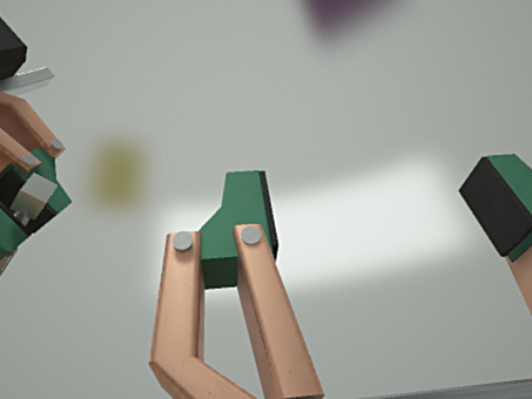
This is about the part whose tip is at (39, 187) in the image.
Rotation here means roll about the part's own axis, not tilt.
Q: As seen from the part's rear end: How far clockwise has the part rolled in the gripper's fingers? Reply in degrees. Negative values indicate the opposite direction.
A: 16
